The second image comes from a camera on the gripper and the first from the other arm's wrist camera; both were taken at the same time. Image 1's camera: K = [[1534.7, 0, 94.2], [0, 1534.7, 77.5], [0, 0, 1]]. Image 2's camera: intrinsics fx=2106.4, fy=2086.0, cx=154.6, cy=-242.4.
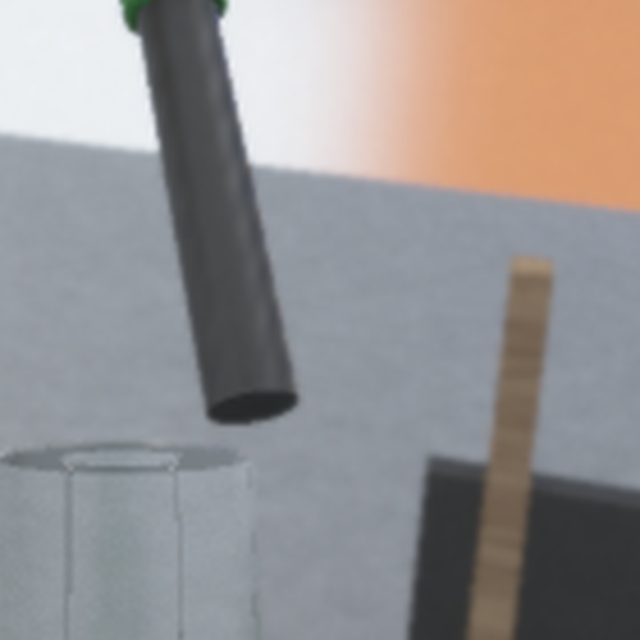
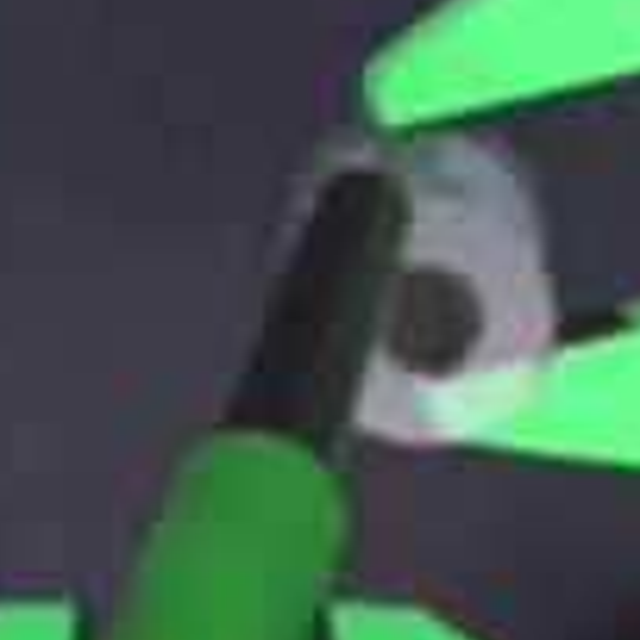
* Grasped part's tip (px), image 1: [253, 408]
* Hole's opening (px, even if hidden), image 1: [122, 458]
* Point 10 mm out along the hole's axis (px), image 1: [122, 347]
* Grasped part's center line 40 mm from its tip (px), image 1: [183, 50]
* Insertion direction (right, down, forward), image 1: [0.00, 0.93, -0.36]
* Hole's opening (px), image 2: [423, 322]
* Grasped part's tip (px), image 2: [364, 213]
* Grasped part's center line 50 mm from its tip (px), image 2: [242, 552]
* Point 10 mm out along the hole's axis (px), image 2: [427, 362]
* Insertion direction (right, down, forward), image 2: [0.09, -0.08, 0.99]
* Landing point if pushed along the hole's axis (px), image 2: [363, 197]
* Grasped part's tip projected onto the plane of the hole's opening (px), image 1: [255, 463]

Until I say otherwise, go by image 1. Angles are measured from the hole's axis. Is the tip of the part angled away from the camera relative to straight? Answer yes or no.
no

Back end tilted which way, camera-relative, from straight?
Away from the camera.

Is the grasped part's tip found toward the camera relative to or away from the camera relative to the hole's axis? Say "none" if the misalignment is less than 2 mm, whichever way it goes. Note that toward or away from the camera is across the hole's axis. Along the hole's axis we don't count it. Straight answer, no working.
Away

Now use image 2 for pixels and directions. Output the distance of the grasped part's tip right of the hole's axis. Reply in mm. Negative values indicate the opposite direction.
-4.7

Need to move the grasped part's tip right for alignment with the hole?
Yes
